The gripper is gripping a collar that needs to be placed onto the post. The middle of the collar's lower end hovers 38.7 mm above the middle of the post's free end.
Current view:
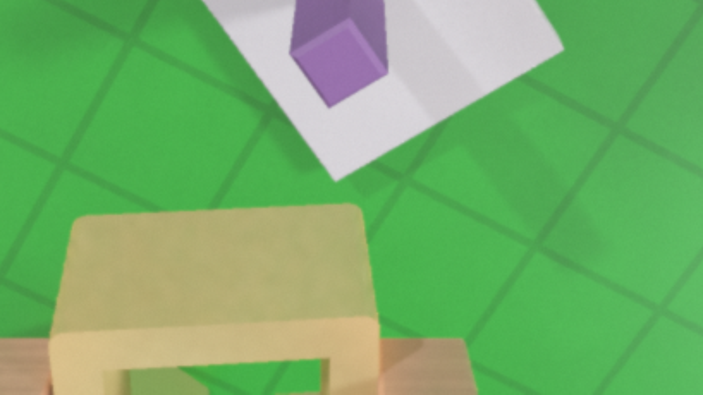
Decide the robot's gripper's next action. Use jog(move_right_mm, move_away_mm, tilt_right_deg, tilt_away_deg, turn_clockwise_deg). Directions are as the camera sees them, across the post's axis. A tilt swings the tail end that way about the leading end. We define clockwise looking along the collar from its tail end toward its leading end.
jog(9.5, -10.6, -5, -5, -33)
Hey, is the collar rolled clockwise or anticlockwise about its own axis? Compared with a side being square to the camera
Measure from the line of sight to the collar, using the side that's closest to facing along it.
anticlockwise
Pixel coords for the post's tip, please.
[338, 66]
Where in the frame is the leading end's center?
[223, 322]
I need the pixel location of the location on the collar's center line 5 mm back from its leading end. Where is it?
[222, 359]
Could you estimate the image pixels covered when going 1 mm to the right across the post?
8.1
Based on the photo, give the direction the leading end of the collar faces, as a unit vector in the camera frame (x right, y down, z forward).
[-0.08, -0.39, 0.92]
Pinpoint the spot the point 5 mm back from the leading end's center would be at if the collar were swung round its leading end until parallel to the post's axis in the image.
[218, 355]
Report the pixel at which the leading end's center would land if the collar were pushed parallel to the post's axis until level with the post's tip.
[254, 136]
